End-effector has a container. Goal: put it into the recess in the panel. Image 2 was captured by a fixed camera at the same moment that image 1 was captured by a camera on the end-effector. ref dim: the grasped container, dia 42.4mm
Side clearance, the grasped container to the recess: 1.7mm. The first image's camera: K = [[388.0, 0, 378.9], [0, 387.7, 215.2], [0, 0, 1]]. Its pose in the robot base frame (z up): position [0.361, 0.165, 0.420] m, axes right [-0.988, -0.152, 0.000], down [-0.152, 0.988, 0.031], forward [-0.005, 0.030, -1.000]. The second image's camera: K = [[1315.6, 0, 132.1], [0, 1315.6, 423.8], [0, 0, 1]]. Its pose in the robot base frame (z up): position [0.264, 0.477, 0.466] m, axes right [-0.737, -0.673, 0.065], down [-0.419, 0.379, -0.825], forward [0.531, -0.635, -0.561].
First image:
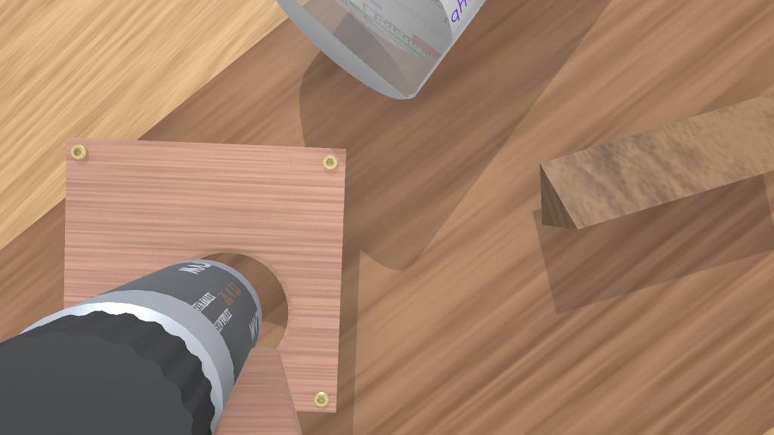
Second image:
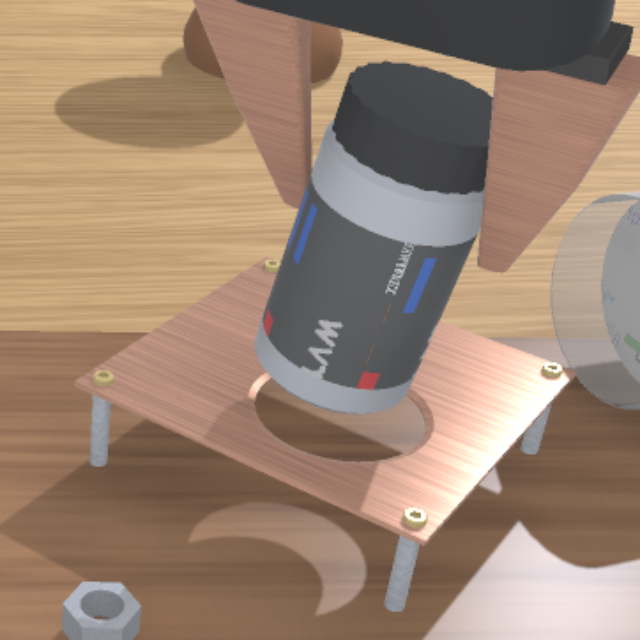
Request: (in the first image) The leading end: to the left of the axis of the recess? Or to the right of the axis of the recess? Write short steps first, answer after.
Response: Leading end at (200, 318), recess at (227, 313)
Gap along the axis ≈ 10.6 mm
Pushed straight in, it lands at (212, 310)
Its miss has a component of 14.2 px left
Scale that way ≈ 2.65 px/mm
Offset = 14.2 / 2.65 = 5.4 mm
Final answer: left
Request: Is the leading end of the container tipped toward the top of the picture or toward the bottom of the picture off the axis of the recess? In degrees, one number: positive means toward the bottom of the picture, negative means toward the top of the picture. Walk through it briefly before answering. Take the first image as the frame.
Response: Leading end at (200, 318)
50 mm back along its center line: (136, 382)
If it were straight, that would be at (95, 385)
The difference has a component of 2.1 px toward the top of the picture
At about 4.44 px/mm, that's 2.1 / 4.44 = 0.5 mm
Its rear end leans asin(0.5 / 50) = 1° that way, so its leading end points toward the bottom of the picture
Final answer: 1
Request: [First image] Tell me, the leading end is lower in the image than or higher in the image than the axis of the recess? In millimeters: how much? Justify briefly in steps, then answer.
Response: Leading end at (200, 318), recess at (227, 313)
Gap along the axis ≈ 10.6 mm
Pushed straight in, it lands at (212, 310)
Its miss has a component of 2.5 px toward the top of the picture
Scale that way ≈ 2.63 px/mm
Offset = 2.5 / 2.63 = 1.0 mm
Final answer: higher, 1.0 mm
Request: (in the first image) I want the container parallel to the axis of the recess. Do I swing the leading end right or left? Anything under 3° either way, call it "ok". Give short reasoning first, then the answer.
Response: Leading end at (200, 318)
50 mm back along its center line: (136, 382)
If it were straight, that would be at (95, 385)
The difference has a component of 38.7 px right
At about 4.5 px/mm, that's 38.7 / 4.5 = 8.6 mm
Its rear end leans asin(8.6 / 50) = 10° that way, so its leading end points left
Final answer: right
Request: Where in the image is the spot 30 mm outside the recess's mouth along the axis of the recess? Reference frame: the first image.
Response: (188, 341)
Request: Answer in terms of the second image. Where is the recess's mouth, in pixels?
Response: (340, 409)
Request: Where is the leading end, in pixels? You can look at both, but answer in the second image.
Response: (329, 367)
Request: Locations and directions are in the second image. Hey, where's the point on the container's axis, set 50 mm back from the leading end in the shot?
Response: (392, 205)
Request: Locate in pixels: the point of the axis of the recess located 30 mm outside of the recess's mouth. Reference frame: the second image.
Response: (358, 311)
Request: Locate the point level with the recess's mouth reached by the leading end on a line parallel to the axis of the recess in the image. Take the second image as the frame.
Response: (324, 400)
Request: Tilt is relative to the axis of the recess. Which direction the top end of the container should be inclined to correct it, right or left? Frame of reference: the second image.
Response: It should be inclined to the left.
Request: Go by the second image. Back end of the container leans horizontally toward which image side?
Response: Right
